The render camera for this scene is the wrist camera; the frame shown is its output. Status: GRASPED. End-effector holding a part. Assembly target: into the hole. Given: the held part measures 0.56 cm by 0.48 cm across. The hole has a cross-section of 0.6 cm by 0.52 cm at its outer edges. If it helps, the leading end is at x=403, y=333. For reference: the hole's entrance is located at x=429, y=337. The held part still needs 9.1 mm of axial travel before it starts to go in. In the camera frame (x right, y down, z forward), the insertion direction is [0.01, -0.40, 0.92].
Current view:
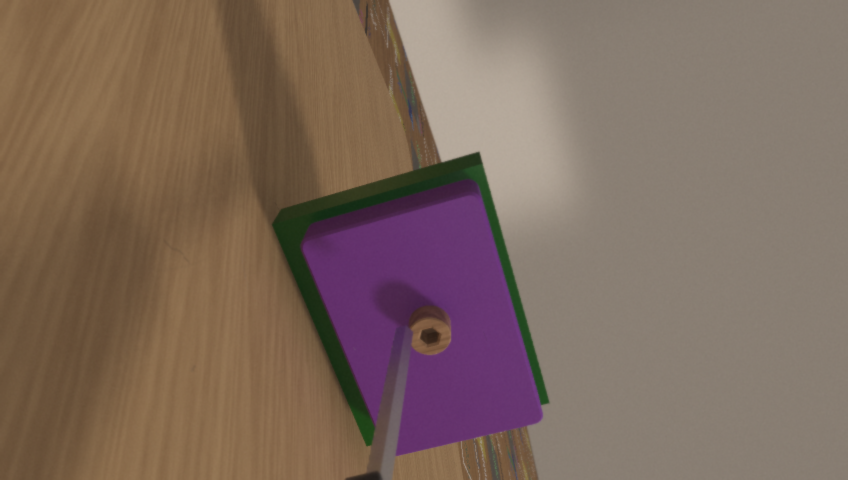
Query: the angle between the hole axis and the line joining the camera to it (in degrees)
32°

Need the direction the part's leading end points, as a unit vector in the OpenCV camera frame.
[0.05, -0.30, 0.95]

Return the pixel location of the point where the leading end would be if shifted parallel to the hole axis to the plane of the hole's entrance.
x=405, y=317

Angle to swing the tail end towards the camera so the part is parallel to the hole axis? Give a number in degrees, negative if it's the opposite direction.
-6

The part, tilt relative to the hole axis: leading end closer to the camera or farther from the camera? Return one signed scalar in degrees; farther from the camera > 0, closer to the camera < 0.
6

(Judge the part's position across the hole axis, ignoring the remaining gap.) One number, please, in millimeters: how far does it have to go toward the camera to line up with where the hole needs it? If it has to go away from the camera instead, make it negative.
-6 mm

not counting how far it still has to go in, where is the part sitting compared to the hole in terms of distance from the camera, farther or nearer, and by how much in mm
nearer, 6 mm

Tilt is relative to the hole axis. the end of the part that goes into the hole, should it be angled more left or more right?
left

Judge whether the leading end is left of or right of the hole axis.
left

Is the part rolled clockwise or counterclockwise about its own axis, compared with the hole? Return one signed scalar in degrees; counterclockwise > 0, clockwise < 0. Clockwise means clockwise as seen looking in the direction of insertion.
0
